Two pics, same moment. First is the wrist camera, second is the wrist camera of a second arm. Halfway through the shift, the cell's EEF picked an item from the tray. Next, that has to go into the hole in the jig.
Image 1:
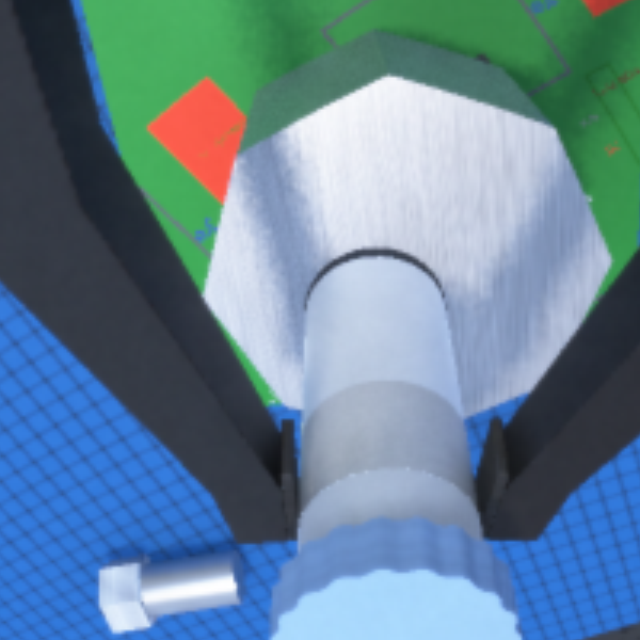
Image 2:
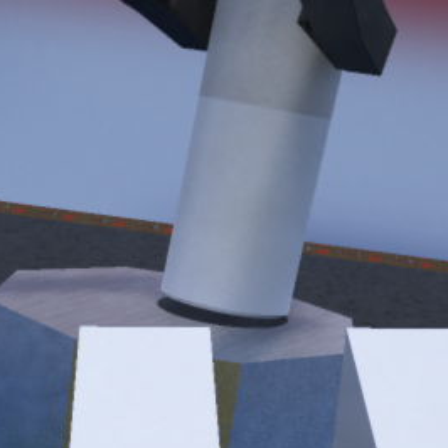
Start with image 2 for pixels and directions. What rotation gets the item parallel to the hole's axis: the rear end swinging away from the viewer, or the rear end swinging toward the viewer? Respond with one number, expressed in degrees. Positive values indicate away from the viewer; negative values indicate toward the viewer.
-4
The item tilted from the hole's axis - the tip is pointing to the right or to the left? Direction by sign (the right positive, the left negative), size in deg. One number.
-3
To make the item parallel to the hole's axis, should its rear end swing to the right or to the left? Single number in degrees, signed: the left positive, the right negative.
+3
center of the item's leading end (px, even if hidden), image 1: (375, 313)
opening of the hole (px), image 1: (375, 310)
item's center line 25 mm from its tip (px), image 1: (380, 383)
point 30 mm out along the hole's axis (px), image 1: (383, 382)
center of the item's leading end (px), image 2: (223, 304)
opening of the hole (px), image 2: (222, 310)
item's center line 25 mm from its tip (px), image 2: (246, 192)
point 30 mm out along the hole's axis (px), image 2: (242, 175)
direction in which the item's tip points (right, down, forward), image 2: [-0.18, 0.95, 0.26]
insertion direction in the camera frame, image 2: [-0.11, 0.94, 0.33]
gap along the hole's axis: 1.4 mm
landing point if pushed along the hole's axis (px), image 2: (222, 310)
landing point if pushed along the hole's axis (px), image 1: (375, 310)
